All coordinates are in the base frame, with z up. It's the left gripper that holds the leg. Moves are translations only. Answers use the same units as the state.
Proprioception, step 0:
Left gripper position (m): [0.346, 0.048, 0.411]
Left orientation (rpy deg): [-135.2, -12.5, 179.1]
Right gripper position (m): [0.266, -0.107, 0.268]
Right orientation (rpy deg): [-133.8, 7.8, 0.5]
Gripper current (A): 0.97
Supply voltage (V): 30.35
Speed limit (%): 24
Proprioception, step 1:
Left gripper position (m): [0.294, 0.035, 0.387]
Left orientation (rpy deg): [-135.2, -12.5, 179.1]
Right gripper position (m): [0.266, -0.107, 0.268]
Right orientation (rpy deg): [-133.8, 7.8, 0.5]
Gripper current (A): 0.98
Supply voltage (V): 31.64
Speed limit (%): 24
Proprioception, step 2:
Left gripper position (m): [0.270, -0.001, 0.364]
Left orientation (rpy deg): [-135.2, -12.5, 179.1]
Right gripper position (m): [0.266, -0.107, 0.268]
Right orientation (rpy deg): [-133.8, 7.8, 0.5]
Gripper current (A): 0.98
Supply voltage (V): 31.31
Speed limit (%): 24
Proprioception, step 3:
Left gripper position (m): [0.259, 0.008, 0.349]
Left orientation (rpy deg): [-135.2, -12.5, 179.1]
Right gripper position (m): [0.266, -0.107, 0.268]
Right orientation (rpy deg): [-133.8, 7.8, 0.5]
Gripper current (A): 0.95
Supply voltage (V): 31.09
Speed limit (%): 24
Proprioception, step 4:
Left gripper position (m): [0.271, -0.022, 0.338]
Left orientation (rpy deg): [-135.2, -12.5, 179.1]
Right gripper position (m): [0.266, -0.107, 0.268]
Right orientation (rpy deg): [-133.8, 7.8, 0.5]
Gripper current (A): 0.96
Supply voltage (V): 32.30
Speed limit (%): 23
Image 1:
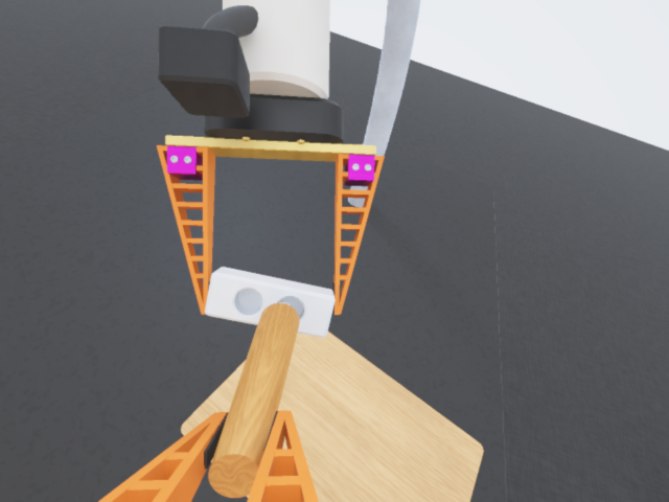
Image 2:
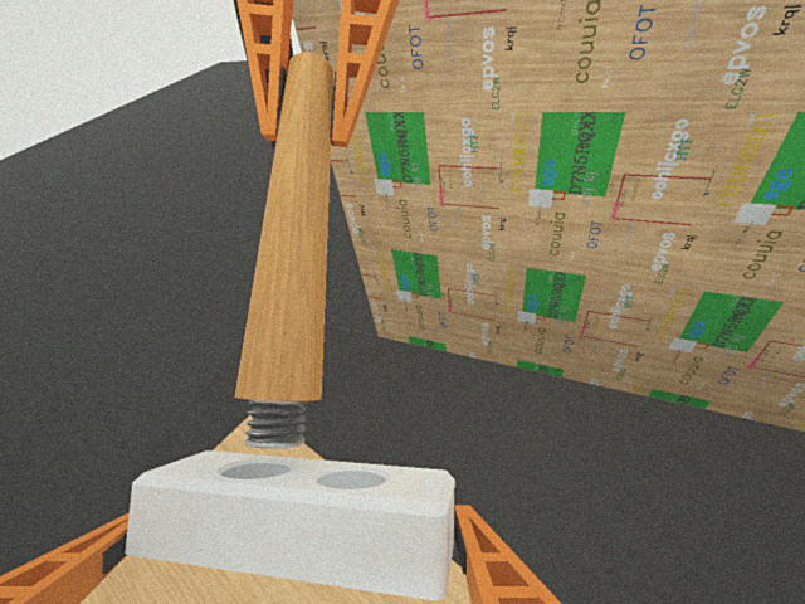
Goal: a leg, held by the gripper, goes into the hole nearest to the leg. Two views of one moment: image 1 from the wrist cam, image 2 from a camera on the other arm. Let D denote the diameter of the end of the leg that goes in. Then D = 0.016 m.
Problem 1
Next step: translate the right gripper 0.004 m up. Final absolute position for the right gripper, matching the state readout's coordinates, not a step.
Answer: [0.266, -0.107, 0.272]
